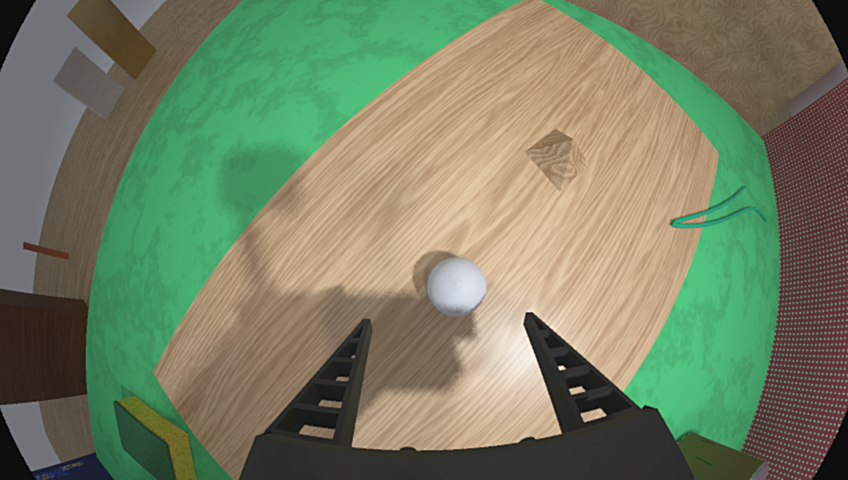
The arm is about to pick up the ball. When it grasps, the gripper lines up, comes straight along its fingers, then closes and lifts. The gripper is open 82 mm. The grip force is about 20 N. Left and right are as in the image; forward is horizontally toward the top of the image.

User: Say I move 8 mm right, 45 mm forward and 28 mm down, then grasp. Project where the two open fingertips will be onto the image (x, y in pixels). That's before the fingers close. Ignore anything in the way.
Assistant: (393, 249) and (519, 245)

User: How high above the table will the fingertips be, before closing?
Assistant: 33 mm

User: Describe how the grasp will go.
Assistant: The fingers miss it, and close on air.

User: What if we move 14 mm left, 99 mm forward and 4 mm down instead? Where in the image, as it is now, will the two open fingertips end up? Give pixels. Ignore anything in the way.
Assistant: (356, 156) and (489, 152)

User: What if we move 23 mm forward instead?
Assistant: (372, 281) and (523, 276)

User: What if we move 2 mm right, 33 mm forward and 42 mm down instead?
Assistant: (387, 270) and (506, 266)

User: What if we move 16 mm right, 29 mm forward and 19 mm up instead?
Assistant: (397, 266) and (563, 260)

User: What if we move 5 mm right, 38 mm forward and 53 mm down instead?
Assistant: (393, 264) and (505, 260)

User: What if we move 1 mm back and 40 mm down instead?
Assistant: (383, 320) and (505, 315)
